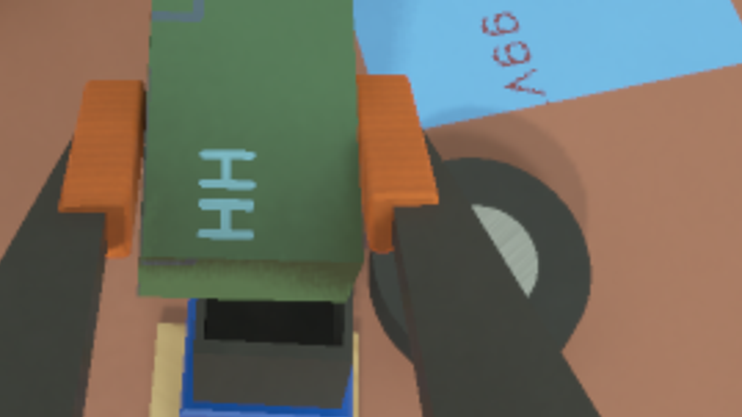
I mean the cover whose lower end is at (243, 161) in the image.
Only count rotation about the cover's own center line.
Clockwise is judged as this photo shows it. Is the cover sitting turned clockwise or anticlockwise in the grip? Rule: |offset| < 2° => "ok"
ok

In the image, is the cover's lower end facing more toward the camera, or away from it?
away

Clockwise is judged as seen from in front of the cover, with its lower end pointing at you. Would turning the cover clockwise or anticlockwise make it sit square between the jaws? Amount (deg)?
clockwise, 1°
